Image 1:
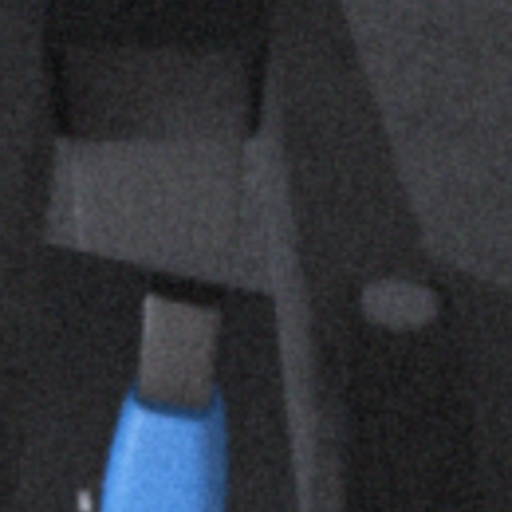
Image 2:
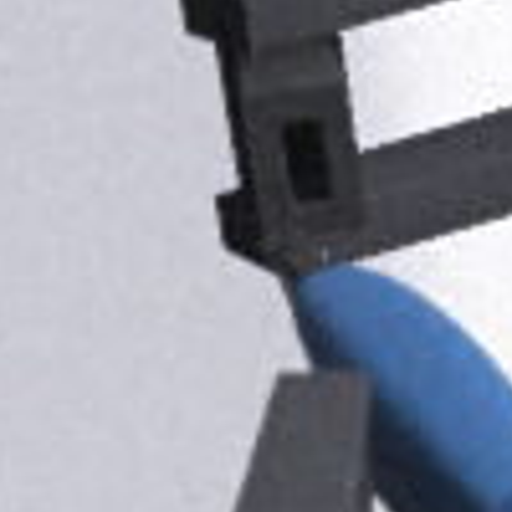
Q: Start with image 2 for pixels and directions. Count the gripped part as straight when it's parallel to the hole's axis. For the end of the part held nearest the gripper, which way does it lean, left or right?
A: right

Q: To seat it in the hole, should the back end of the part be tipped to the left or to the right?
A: left

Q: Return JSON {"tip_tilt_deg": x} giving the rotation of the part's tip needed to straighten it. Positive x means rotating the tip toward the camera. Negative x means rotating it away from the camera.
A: {"tip_tilt_deg": 2}

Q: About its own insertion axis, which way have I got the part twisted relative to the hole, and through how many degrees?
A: Counterclockwise, through 12 degrees.

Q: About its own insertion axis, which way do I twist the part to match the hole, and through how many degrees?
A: Clockwise, through 12 degrees.

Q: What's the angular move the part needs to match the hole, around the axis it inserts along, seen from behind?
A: 12 degrees clockwise

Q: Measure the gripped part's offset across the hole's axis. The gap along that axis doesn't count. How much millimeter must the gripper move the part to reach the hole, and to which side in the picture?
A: 3.9 mm to the right

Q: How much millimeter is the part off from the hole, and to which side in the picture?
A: 3.9 mm to the left

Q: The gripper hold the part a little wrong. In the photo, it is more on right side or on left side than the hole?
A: Left side

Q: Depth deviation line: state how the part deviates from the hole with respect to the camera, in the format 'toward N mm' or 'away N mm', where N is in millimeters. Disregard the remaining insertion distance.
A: away 2.8 mm

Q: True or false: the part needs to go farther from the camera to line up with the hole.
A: False
